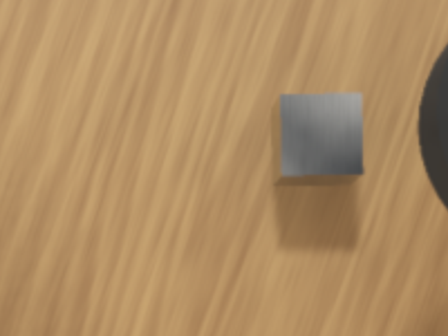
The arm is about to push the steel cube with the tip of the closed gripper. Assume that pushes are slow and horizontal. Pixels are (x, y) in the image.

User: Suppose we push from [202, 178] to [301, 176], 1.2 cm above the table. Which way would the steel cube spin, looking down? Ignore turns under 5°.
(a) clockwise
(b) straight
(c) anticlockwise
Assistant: c
